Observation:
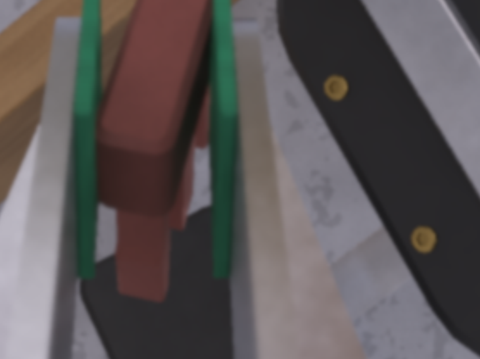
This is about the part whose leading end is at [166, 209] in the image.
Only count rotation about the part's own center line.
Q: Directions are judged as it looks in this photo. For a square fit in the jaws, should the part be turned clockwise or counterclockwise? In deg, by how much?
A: Counterclockwise, 14°
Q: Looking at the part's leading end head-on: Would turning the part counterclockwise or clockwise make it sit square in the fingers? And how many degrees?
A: Clockwise, 14°
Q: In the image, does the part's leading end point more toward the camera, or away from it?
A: Away
